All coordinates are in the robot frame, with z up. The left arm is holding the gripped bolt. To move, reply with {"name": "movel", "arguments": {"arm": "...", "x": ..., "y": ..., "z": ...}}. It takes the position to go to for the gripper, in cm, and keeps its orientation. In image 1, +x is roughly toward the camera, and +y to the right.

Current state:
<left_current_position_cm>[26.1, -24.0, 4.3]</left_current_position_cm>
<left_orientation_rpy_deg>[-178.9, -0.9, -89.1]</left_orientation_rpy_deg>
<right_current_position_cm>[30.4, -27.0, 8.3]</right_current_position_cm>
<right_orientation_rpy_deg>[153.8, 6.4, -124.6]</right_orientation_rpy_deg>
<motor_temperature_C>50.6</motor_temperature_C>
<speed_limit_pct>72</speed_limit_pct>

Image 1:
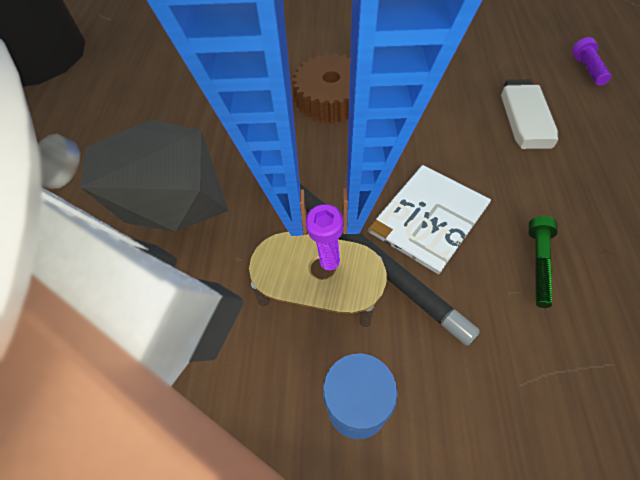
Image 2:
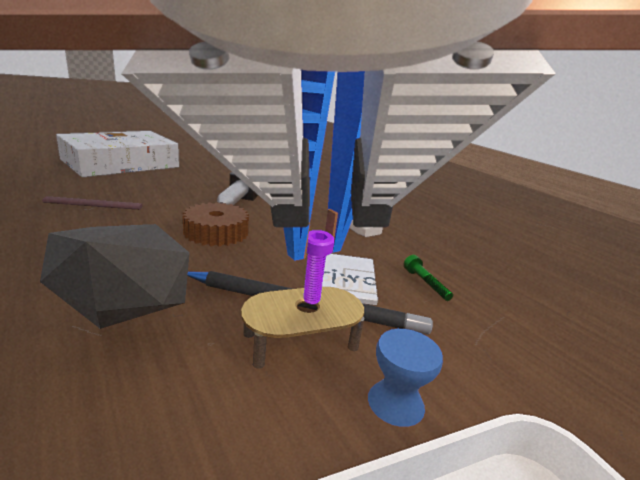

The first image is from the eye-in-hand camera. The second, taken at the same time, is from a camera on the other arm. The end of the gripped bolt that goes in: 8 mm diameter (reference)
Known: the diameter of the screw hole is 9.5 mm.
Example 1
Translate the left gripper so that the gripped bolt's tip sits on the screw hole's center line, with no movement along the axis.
{"name": "movel", "arguments": {"arm": "left", "x": 26.2, "y": -24.3, "z": 4.3}}
